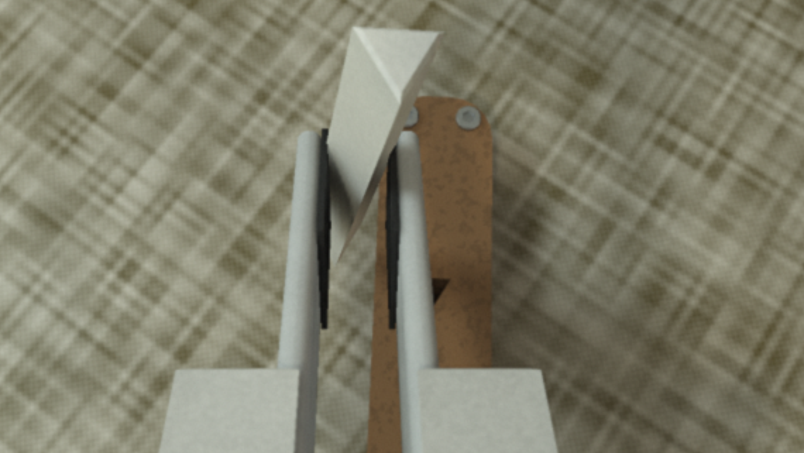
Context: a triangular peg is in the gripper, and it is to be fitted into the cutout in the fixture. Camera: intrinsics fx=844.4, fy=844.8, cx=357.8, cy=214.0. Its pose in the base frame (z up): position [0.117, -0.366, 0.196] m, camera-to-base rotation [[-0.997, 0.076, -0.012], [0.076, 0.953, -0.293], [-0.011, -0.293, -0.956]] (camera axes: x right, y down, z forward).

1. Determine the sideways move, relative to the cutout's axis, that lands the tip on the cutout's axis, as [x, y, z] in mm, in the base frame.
[-18.0, 9.2, 0.0]
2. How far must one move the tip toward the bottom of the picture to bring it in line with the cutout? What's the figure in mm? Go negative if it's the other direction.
8
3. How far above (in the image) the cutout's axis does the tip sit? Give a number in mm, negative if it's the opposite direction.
8
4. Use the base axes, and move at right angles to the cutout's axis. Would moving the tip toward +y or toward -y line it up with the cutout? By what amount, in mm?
9 mm +y
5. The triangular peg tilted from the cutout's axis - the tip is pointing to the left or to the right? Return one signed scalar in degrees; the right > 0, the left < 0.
-7.3
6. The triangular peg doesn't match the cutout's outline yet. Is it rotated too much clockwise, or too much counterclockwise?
It's rotated too much counterclockwise.
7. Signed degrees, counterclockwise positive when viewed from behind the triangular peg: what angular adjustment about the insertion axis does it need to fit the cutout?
-2.9
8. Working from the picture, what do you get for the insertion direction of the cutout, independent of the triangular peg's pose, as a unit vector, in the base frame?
[0.00, 0.00, -1.00]
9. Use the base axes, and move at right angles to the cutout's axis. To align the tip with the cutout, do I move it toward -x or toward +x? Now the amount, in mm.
18 mm -x
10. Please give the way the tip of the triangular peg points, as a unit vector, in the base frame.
[0.13, -0.02, -0.99]
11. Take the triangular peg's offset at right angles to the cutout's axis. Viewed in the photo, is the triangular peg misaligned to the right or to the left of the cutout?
Left
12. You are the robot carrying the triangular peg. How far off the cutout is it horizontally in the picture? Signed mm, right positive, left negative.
-19 mm
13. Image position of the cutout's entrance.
(425, 292)
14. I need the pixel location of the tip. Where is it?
(335, 237)
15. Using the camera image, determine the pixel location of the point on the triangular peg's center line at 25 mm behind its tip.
(348, 199)
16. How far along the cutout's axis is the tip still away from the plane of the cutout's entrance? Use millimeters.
Hard to tell when looking along the axis: probably 3 to 22 mm. A side view would settle it.
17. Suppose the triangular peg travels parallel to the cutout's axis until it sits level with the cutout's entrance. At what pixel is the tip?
(337, 257)
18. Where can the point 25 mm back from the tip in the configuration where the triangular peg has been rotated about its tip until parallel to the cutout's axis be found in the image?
(329, 198)
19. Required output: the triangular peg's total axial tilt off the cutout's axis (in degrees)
7.3
